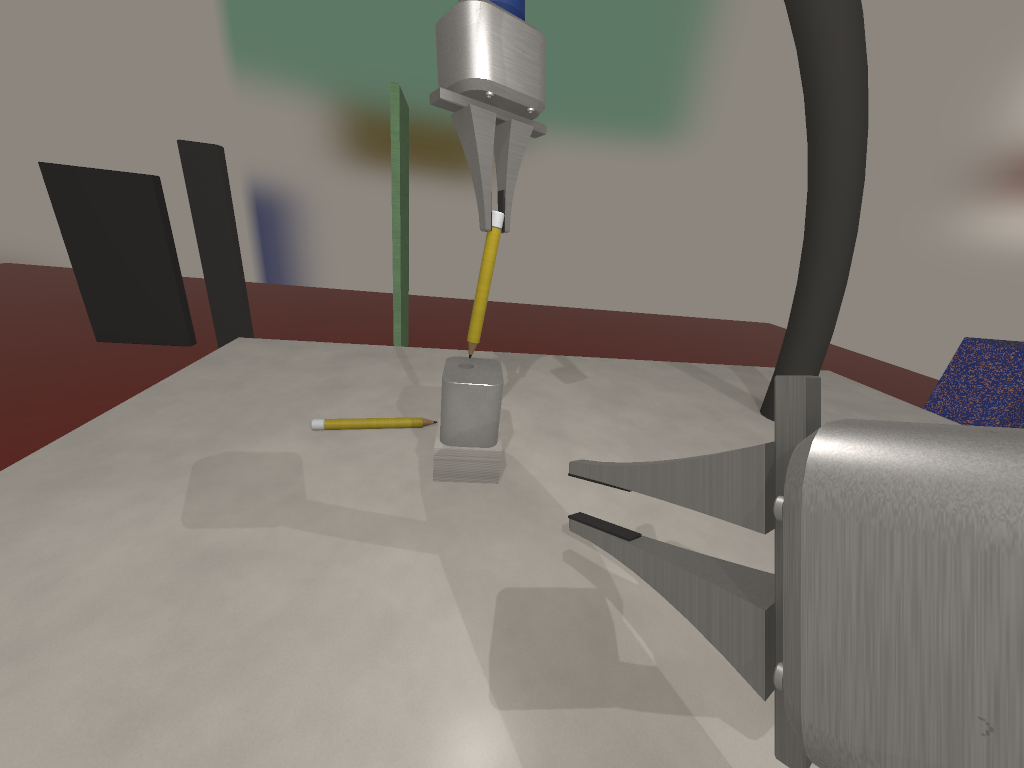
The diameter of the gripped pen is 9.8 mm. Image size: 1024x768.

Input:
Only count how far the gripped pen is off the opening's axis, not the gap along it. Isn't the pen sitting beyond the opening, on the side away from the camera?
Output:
Yes
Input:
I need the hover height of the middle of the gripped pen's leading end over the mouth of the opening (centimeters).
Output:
0.34 cm
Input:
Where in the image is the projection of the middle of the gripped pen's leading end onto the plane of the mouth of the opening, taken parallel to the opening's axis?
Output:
(469, 362)
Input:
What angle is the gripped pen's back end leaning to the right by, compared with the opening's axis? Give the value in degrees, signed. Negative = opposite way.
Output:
6.8
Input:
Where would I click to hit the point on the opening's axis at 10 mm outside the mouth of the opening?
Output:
(466, 353)
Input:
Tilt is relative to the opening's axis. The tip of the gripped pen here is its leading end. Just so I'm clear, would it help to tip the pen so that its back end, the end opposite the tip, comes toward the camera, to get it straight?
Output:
Yes
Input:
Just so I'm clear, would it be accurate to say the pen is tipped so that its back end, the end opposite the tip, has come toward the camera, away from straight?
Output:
No
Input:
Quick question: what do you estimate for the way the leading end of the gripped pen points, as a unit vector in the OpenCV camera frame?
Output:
[-0.22, 0.93, 0.31]
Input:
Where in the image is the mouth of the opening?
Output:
(466, 366)
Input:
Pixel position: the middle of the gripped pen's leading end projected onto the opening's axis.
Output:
(466, 361)
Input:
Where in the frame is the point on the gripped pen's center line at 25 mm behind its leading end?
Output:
(475, 327)
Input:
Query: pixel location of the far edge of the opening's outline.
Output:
(466, 363)
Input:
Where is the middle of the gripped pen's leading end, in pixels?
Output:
(469, 358)
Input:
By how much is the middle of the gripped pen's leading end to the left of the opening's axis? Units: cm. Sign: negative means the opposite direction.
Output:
-0.24
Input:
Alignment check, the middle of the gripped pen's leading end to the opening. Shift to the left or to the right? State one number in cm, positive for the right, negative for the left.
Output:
-0.24
